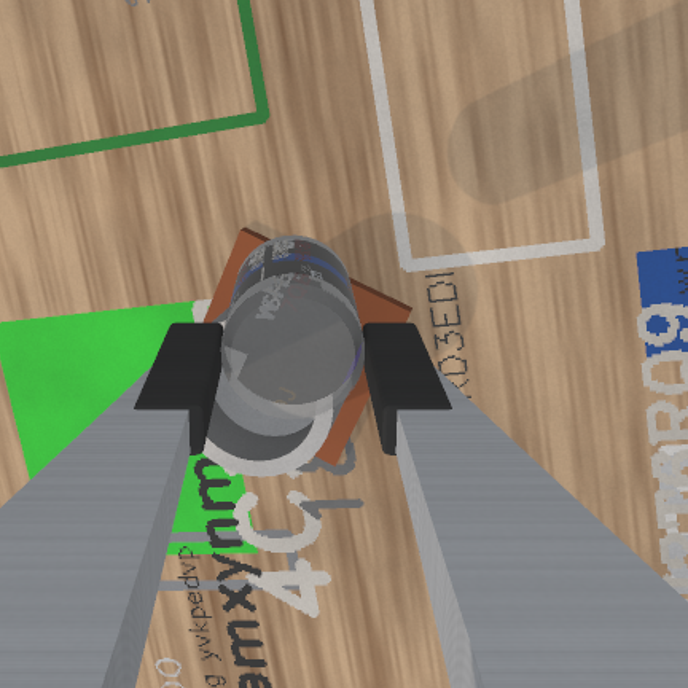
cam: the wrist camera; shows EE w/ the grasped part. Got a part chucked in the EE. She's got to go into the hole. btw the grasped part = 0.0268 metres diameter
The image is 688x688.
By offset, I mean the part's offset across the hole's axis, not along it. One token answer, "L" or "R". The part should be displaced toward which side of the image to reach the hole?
L
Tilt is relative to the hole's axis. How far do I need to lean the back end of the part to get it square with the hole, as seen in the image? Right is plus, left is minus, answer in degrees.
-14.3°
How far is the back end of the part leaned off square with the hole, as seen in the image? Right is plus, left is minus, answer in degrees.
14.3°
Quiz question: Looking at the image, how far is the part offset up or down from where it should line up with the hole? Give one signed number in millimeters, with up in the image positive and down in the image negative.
+32.9 mm
